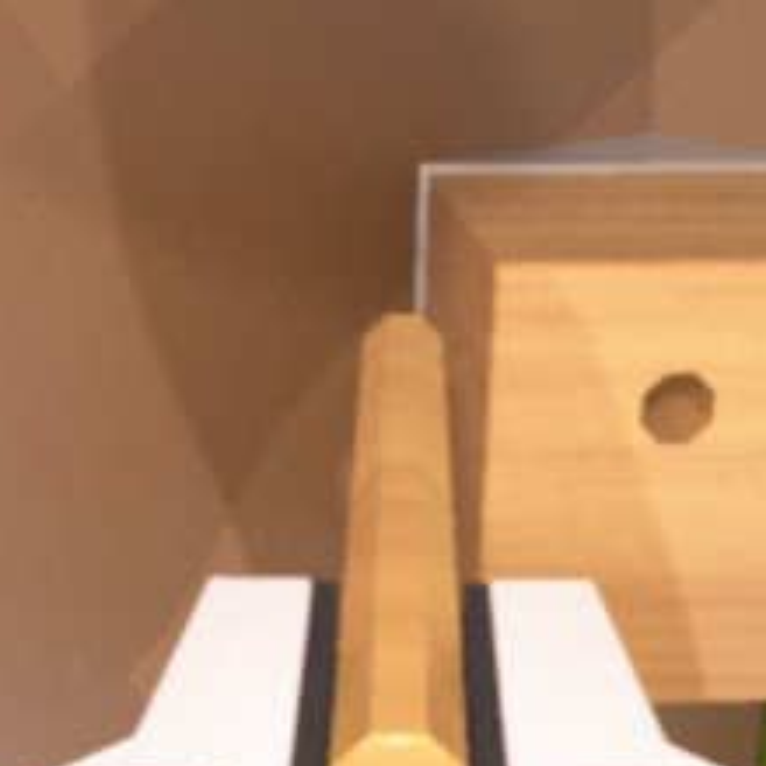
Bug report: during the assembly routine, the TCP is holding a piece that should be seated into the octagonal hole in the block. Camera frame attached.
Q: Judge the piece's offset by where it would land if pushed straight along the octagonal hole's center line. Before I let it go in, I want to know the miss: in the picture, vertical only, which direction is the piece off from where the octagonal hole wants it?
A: Up

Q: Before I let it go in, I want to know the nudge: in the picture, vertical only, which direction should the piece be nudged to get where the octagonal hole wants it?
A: Down

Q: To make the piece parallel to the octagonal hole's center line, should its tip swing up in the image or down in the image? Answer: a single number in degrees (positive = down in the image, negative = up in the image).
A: 2

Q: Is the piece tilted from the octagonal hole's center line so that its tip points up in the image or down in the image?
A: up

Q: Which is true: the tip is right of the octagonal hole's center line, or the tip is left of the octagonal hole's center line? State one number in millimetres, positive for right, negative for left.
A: -31.8

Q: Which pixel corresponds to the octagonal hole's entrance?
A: (677, 409)

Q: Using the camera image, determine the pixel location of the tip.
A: (402, 351)

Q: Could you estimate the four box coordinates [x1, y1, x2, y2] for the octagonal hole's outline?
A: [640, 373, 715, 444]

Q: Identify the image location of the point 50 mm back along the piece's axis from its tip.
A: (400, 559)

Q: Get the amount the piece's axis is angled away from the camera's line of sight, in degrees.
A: 18 deg

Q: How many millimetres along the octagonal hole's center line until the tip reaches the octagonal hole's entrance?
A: 4.3 mm

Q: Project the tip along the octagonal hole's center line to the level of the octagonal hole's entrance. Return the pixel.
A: (397, 339)

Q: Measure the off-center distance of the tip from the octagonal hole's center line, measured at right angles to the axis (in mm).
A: 33.1 mm
